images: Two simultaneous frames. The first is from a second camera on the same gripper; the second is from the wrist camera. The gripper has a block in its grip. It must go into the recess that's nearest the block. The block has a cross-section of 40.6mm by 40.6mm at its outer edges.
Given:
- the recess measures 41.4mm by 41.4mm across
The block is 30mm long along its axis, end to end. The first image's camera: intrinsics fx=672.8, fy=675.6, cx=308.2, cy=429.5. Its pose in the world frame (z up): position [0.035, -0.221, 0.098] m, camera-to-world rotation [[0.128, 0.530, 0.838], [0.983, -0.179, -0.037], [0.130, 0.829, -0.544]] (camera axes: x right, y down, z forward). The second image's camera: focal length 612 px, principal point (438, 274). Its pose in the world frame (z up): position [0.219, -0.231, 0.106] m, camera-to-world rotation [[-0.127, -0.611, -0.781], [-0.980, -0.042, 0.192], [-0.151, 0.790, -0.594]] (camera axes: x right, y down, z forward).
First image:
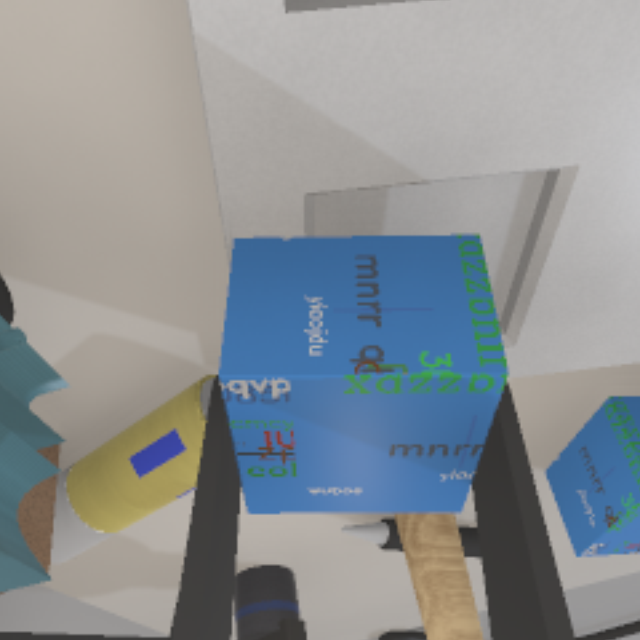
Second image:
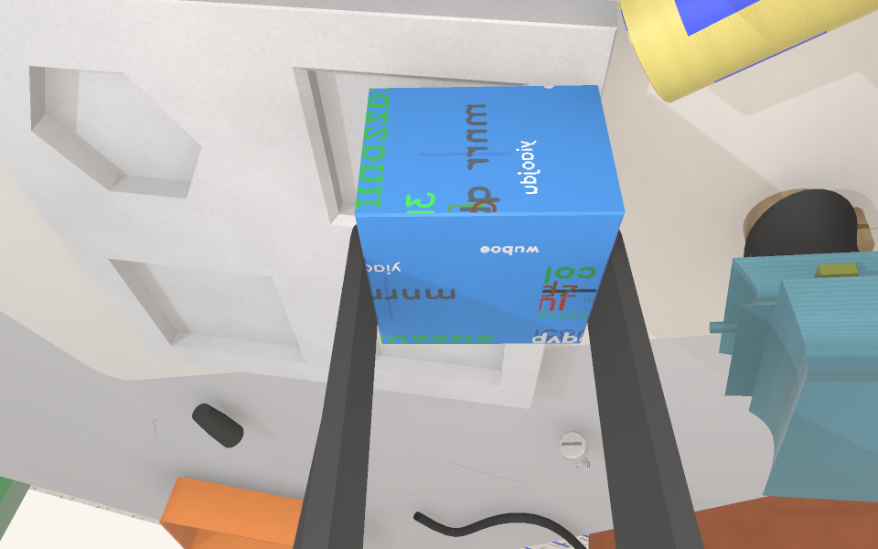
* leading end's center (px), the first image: (352, 321)
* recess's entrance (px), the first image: (425, 282)
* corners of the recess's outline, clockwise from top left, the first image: (315, 202), (564, 176), (508, 341), (318, 364)
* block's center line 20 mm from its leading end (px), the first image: (356, 405)
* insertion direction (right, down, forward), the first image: [-0.13, -0.83, 0.54]
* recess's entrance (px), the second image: (414, 165)
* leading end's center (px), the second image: (479, 167)
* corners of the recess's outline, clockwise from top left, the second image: (304, 76), (517, 92), (503, 236), (337, 220)
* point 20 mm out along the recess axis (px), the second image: (397, 234)
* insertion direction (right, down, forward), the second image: [0.15, -0.79, 0.59]
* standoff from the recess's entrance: 3.6 mm
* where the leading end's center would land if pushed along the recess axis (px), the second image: (481, 155)
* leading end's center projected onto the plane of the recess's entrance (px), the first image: (349, 307)

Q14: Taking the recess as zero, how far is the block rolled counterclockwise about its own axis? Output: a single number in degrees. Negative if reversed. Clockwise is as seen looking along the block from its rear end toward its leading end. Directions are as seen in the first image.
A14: 0.0

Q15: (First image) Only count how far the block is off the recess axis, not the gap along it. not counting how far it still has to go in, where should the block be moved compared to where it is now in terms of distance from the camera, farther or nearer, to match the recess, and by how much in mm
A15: nearer, 0.7 mm

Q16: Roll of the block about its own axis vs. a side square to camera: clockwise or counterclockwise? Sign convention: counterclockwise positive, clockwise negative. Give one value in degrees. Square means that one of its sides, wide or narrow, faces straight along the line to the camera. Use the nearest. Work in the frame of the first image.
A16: -3.2

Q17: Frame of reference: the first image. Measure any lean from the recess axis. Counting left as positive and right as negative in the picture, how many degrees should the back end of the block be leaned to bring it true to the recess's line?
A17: -7.2°

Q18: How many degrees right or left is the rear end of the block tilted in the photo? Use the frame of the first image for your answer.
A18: 7.2° left.

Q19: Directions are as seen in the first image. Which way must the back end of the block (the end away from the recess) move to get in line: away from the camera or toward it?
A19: Away from the camera

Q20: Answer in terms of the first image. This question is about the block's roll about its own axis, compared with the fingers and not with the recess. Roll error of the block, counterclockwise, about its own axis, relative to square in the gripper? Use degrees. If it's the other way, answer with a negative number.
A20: 0.0
